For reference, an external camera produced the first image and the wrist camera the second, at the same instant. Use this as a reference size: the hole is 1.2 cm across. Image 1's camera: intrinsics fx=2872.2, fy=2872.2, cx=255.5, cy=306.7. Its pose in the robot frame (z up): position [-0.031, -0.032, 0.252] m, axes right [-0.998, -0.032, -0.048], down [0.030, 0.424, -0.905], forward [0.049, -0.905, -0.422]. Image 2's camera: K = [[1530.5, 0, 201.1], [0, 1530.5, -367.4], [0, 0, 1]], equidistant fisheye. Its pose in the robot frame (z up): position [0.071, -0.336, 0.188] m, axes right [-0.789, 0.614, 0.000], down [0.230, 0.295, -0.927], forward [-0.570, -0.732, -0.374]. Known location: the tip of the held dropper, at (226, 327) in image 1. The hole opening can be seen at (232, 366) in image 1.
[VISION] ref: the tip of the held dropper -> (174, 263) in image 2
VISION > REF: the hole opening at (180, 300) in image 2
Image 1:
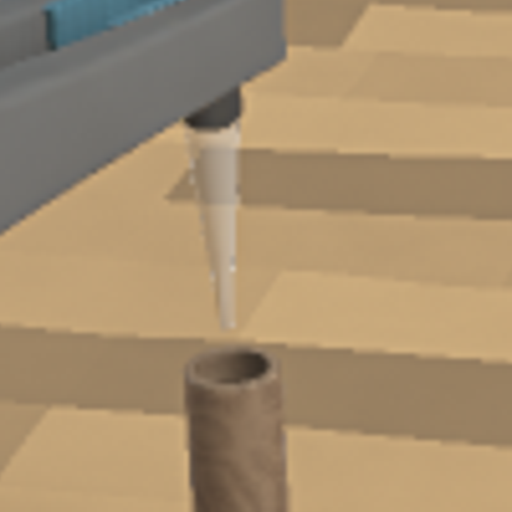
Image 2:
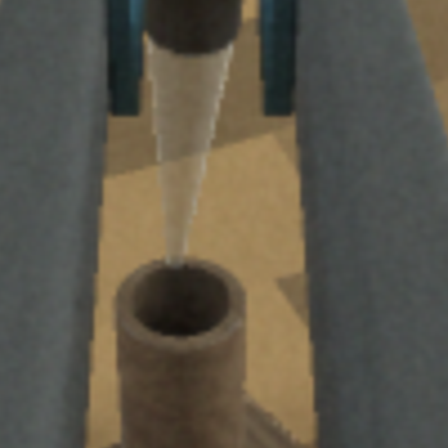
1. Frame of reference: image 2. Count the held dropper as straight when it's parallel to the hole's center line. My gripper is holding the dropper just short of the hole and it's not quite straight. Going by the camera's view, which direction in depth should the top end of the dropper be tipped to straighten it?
Away from the camera

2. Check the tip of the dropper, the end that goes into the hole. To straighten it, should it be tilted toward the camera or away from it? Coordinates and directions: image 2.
Toward the camera

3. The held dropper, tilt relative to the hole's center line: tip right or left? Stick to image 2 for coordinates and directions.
Left

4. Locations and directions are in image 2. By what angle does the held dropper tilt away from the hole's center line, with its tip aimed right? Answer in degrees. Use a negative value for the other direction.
-3
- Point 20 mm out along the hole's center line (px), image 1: (225, 250)
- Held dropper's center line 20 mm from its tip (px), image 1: (218, 216)
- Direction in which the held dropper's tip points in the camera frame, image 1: [0.06, 0.86, 0.51]
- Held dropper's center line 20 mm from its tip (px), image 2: (183, 144)
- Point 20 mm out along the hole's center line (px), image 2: (179, 177)
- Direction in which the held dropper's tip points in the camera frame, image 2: [-0.06, 0.89, 0.45]
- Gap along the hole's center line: 6.6 mm
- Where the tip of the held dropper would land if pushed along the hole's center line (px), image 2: (175, 301)
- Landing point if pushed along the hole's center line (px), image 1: (228, 365)
